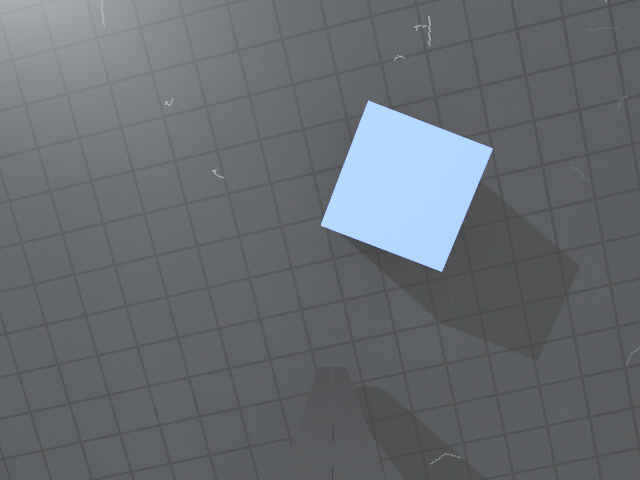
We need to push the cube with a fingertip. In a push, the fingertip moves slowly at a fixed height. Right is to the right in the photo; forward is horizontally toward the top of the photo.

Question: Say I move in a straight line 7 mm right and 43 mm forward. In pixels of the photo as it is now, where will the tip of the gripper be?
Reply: (366, 166)

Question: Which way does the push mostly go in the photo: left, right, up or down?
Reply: up

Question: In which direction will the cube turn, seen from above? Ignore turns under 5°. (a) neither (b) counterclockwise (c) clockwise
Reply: c
